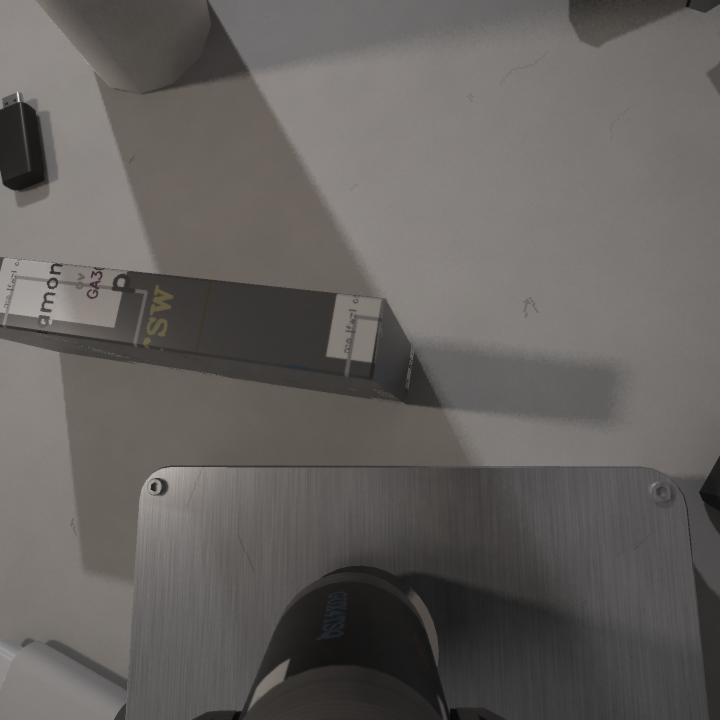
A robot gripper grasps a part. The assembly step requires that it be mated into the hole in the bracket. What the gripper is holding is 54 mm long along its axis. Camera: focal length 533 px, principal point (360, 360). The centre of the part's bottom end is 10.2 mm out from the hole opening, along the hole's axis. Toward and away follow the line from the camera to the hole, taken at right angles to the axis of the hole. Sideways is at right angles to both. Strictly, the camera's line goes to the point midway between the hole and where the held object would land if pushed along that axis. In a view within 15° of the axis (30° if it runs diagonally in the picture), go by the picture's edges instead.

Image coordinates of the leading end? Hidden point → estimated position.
(350, 649)

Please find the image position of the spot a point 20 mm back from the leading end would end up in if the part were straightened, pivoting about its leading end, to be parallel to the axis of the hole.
(327, 689)

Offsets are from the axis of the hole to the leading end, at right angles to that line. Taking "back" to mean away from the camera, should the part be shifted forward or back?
back

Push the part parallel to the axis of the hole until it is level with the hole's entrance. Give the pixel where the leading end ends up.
(360, 633)

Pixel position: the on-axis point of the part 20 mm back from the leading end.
(348, 699)

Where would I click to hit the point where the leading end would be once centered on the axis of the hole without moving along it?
(353, 662)

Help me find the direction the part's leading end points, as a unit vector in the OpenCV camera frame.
[0.01, 0.09, 1.00]

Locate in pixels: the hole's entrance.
(362, 645)

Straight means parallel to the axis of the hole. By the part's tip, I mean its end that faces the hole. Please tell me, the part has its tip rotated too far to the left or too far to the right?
Too far to the left.

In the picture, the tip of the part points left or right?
left

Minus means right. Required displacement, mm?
-1.7 mm

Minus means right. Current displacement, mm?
1.7 mm
